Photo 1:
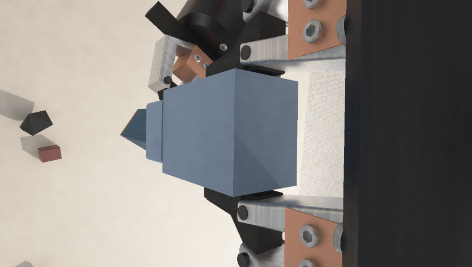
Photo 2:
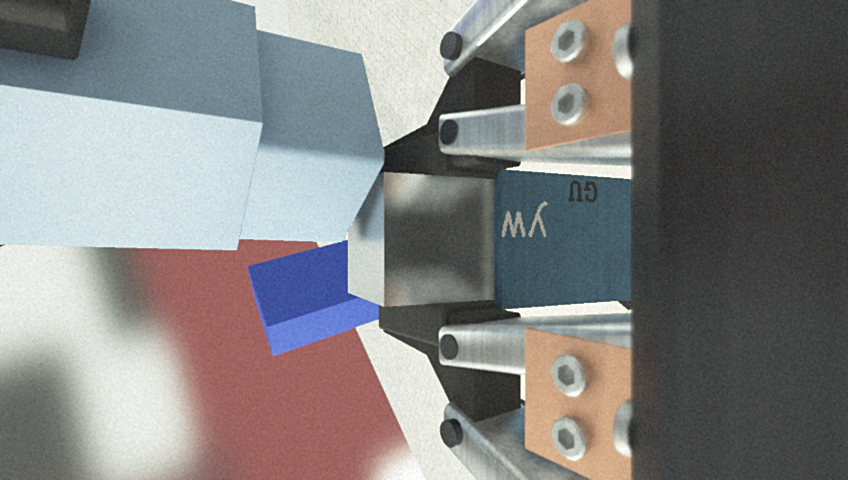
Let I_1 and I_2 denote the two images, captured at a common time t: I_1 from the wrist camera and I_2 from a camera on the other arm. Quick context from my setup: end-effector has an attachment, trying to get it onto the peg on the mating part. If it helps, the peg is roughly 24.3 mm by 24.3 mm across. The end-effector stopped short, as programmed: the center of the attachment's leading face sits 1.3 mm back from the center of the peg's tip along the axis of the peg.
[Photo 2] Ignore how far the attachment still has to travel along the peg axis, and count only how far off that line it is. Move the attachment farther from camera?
No
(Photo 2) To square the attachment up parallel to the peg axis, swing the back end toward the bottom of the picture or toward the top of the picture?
down
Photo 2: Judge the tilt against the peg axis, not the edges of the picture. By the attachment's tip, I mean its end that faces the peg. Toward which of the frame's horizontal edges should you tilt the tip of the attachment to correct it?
Toward the top edge
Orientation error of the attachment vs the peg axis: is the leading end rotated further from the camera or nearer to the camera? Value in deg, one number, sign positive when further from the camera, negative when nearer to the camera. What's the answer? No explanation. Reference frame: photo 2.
3
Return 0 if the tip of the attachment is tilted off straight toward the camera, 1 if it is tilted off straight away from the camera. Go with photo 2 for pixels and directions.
1
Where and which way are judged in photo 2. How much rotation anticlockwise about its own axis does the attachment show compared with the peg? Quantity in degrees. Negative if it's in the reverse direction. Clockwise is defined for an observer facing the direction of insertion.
32
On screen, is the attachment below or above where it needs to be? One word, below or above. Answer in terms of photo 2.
above
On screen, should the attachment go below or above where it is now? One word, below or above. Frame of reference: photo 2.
below
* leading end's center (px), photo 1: (172, 131)
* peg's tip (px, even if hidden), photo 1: (200, 141)
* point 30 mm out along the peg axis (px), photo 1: (231, 146)
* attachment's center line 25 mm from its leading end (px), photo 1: (195, 132)
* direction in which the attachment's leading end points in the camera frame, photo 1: [-0.61, -0.01, 0.79]
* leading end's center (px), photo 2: (351, 151)
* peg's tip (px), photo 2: (364, 239)
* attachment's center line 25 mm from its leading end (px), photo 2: (223, 135)
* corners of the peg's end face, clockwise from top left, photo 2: (348, 186), (384, 172), (384, 306), (348, 292)
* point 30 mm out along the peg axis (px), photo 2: (200, 239)
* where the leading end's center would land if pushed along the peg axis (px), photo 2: (356, 151)
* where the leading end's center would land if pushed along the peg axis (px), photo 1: (171, 131)
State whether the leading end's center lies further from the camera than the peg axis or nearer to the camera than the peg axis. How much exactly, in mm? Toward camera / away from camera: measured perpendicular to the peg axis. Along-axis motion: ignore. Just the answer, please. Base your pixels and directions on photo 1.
19.3 mm nearer
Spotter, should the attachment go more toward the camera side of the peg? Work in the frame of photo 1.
No
